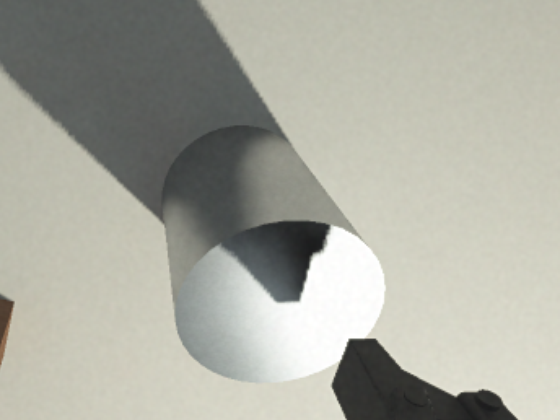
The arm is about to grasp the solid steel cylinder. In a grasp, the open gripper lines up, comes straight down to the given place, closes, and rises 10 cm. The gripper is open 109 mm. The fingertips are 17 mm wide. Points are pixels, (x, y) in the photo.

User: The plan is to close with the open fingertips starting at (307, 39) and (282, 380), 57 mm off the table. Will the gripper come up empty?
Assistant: No.
